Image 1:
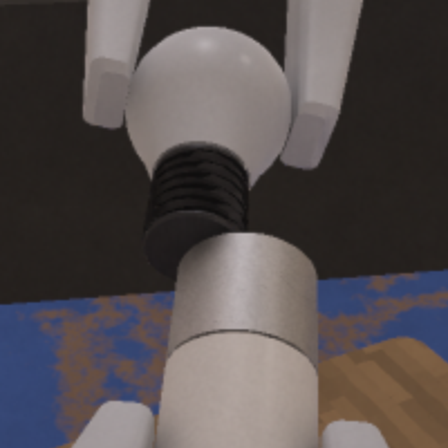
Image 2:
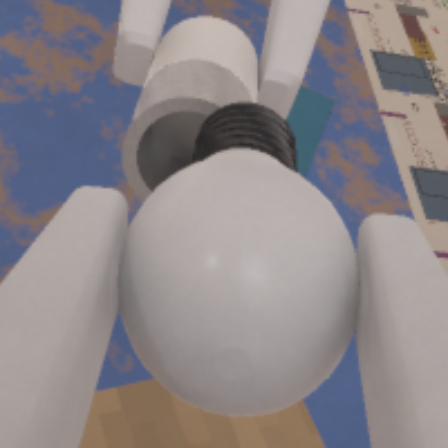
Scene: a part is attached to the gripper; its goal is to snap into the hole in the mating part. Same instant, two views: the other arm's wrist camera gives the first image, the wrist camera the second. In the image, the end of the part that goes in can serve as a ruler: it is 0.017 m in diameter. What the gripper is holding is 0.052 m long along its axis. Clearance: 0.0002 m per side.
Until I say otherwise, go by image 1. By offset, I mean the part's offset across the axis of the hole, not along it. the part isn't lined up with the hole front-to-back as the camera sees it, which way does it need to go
back, away from the camera
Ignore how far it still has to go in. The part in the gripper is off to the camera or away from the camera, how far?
To the camera, 5 mm.
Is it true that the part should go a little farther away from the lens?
Yes
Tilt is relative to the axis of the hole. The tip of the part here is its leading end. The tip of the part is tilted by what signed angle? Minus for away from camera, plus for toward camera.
+2°
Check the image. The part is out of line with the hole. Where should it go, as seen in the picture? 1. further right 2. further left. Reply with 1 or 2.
1
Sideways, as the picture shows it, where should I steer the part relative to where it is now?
Further right
